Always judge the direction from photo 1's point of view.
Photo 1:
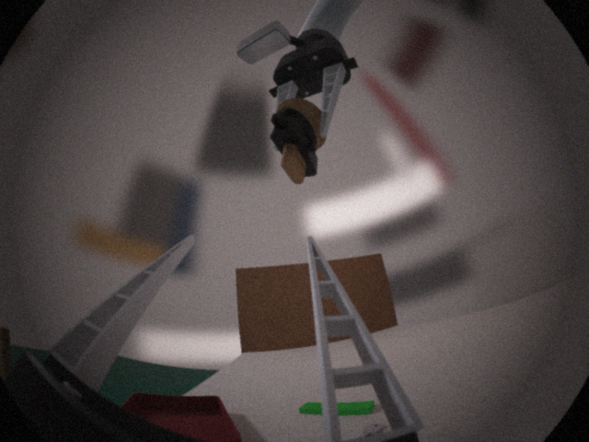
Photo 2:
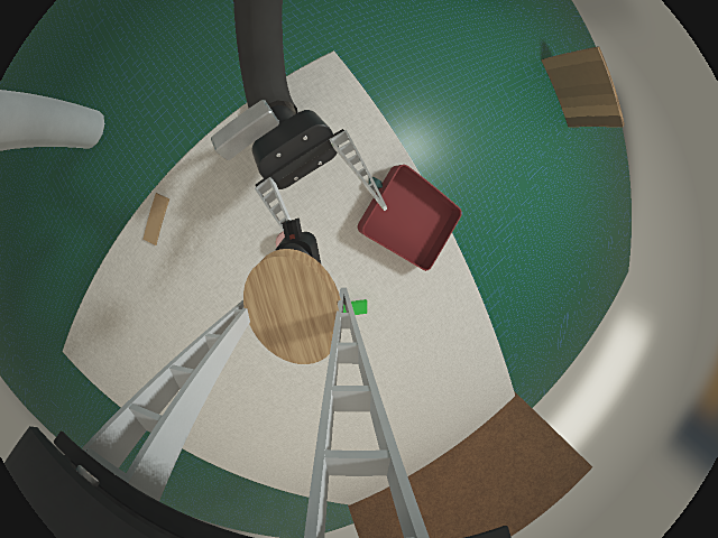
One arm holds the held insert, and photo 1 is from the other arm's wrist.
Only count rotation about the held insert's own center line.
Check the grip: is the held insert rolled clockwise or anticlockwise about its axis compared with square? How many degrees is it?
clockwise, 8 degrees
